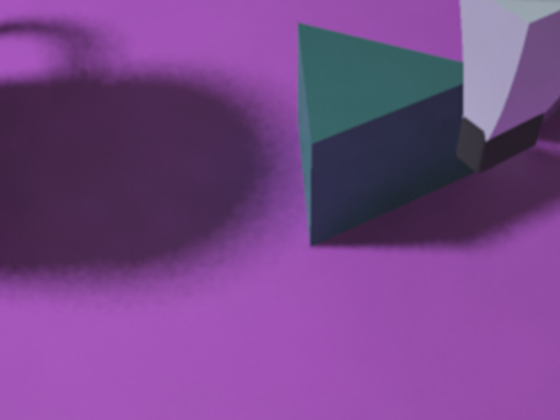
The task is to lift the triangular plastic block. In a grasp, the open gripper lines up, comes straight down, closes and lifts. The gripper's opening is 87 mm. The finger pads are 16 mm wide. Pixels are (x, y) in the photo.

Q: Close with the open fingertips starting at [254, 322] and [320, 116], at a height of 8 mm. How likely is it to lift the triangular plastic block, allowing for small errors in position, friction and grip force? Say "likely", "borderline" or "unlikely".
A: unlikely
